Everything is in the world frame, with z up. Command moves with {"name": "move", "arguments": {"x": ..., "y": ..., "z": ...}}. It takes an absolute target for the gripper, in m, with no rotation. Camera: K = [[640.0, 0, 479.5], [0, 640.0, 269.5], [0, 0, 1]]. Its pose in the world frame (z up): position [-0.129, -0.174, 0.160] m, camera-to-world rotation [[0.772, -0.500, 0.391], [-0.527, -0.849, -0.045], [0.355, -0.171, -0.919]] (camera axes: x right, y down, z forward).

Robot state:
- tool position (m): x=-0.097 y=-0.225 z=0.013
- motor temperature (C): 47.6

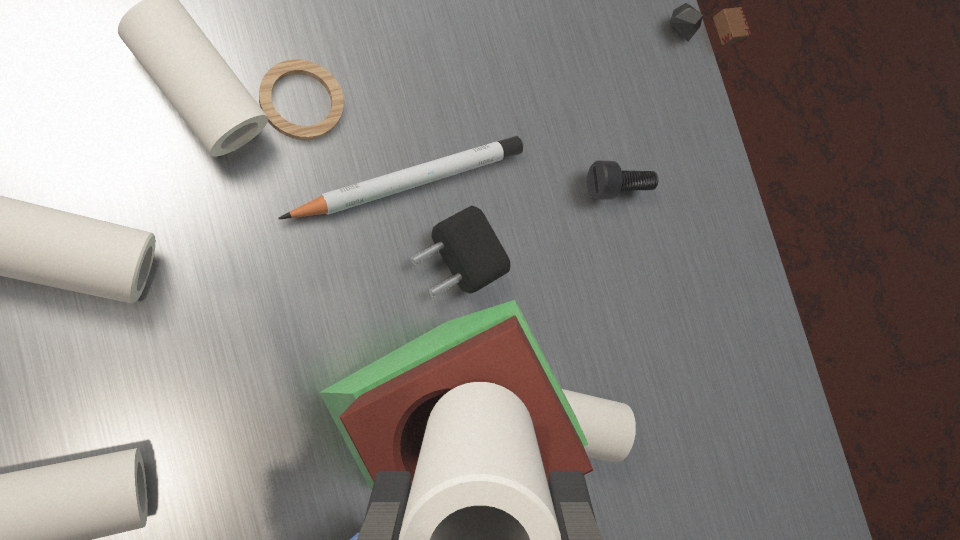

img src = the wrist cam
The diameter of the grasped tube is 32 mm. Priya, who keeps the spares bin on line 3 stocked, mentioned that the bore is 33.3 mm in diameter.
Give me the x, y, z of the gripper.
x=-0.097 y=-0.225 z=0.013
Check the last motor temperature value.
47.6 C
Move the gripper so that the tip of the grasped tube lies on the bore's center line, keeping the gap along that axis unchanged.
{"name": "move", "arguments": {"x": -0.106, "y": -0.226, "z": 0.009}}
